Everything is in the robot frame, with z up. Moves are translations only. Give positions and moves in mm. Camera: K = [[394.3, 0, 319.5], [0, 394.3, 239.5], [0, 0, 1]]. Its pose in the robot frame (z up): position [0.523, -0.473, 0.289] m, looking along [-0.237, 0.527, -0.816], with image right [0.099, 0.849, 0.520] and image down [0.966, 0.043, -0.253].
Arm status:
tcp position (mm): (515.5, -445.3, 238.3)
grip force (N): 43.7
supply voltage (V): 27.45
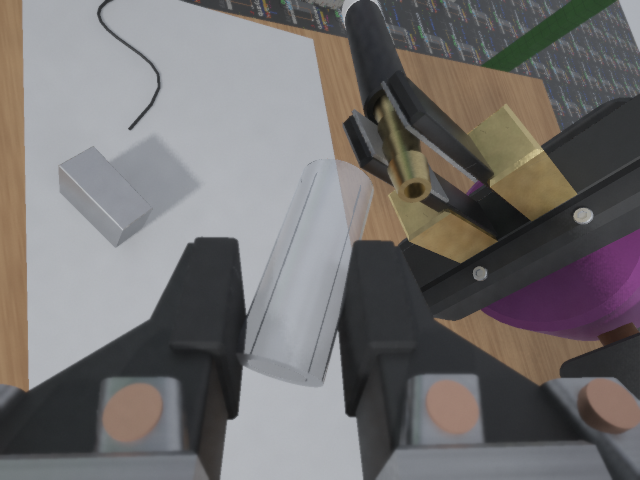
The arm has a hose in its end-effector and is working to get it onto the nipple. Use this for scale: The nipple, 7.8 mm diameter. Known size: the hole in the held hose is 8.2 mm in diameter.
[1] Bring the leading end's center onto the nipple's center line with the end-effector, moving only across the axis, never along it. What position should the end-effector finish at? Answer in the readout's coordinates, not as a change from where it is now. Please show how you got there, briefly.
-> Now at (515.5, -445.3, 238.3)
Move by (2.8, 14.1, 4.1)
x: 515.5 + 2.8 = 518.3
y: -445.3 + 14.1 = -431.2
z: 238.3 + 4.1 = 242.4
Answer: (518.3, -431.2, 242.4)

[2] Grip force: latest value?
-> 43.7 N
